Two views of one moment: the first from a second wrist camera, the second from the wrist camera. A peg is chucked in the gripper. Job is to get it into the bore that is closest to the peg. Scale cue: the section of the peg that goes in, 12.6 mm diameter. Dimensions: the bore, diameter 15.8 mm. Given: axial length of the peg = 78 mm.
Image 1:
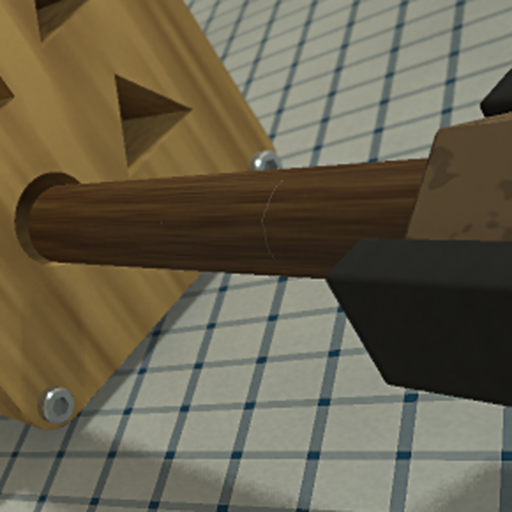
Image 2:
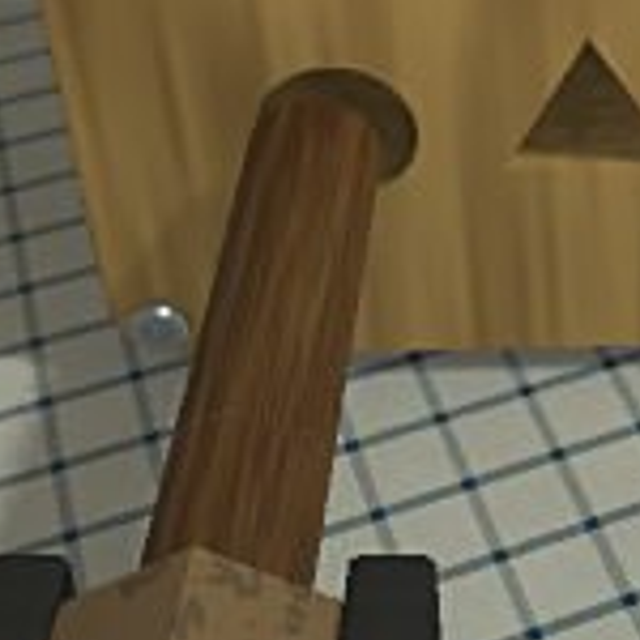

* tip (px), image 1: [60, 224]
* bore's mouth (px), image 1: [54, 219]
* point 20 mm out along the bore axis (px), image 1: [153, 218]
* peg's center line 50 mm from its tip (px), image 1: [421, 222]
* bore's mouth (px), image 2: [337, 133]
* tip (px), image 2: [315, 151]
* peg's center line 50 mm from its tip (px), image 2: [223, 592]
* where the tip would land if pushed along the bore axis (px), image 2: [319, 130]
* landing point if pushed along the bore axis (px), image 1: [47, 224]
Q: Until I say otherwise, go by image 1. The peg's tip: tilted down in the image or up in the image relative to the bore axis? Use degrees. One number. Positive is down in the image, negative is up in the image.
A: 0
